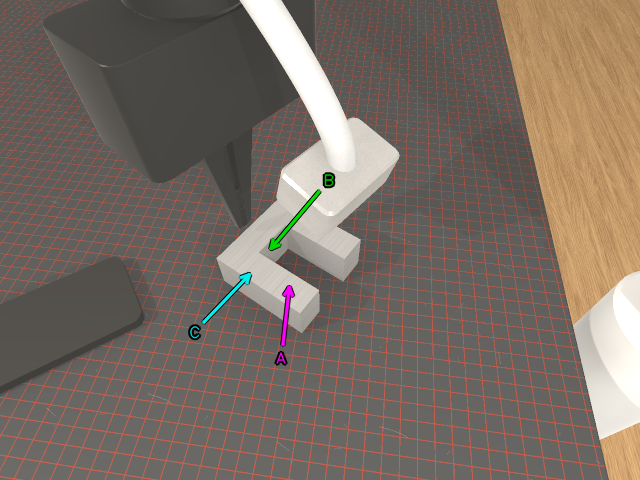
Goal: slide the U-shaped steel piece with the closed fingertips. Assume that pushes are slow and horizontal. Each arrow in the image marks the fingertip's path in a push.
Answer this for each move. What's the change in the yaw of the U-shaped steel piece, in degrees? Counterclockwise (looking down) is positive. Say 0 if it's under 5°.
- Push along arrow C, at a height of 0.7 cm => -12
